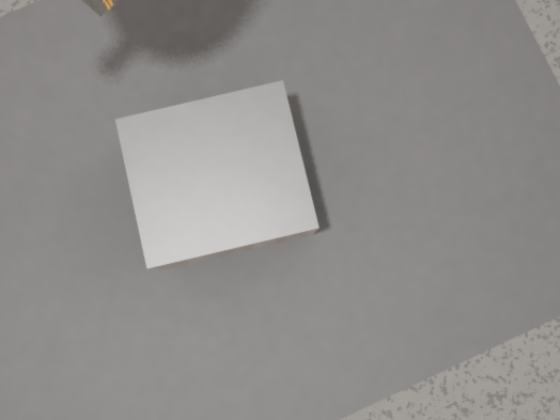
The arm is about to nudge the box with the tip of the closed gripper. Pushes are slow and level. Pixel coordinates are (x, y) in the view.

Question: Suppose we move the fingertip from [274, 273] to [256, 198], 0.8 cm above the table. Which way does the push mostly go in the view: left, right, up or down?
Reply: up

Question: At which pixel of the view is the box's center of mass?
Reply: [221, 181]

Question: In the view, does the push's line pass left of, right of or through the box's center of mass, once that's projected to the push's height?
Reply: Right of it

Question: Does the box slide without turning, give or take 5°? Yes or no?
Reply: No
